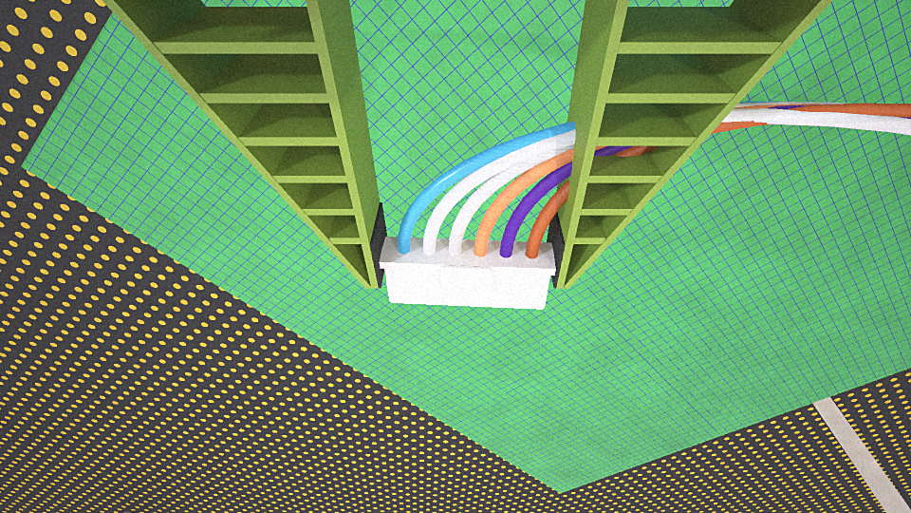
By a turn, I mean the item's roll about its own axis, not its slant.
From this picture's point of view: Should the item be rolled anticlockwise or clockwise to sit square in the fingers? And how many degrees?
3° anticlockwise
